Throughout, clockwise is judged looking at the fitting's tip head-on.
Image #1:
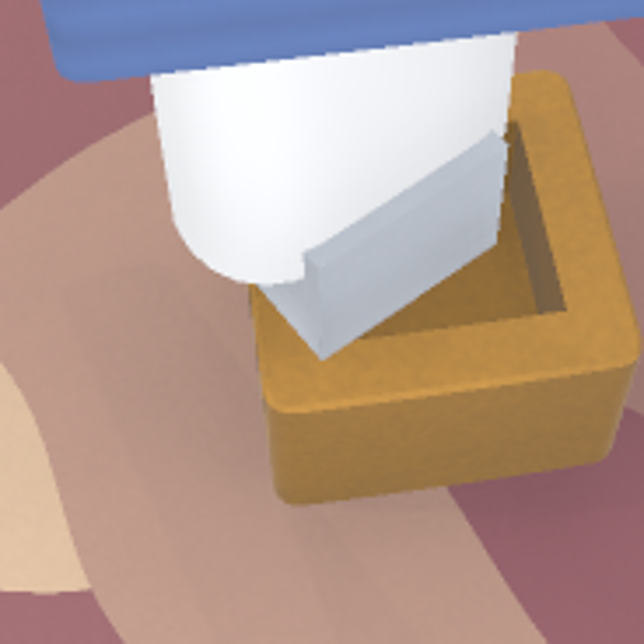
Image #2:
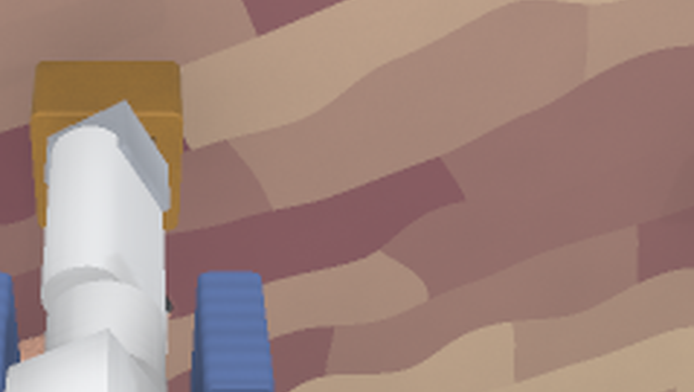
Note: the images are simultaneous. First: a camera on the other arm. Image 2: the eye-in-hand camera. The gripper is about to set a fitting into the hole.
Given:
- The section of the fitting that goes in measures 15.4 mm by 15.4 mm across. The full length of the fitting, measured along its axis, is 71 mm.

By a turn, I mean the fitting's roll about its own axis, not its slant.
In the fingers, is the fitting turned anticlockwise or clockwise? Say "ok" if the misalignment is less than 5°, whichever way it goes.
Clockwise
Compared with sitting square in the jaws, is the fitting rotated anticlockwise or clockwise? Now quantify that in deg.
29° clockwise
